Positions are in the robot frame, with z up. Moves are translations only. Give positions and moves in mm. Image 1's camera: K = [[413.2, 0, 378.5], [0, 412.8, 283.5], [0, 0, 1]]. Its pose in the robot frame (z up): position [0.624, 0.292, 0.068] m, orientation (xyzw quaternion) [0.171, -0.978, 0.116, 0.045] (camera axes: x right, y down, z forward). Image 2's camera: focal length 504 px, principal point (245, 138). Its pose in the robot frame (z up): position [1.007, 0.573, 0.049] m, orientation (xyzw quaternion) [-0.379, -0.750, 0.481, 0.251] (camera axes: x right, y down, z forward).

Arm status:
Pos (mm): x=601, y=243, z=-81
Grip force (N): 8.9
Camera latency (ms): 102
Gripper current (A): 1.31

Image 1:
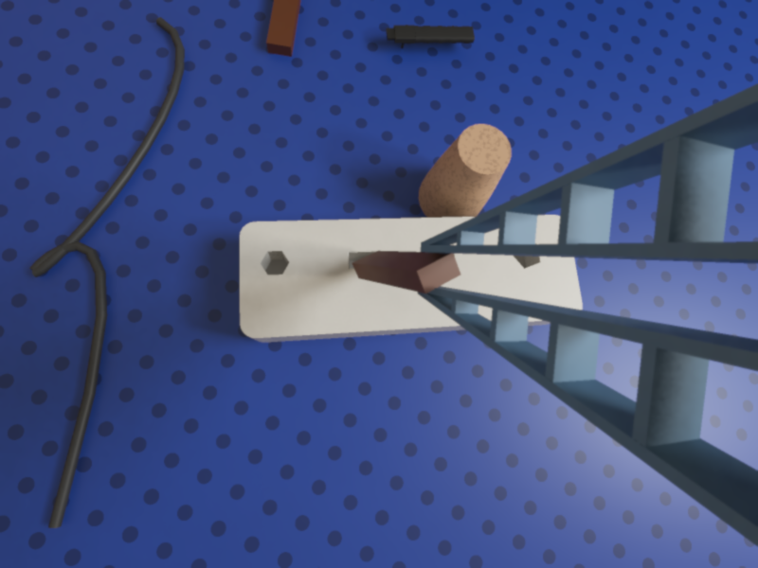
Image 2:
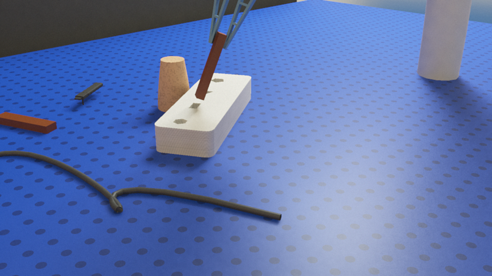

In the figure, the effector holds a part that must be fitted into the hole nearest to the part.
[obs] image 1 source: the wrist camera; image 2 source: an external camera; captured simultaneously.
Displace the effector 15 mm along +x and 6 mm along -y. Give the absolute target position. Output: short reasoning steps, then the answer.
Now at x=601, y=243, z=-81
Move by x=15, y=-6, z=0
x: 601 + 15 = 616
y: 243 - 6 = 237
z: -81 + 0 = -81
Answer: x=616, y=237, z=-81
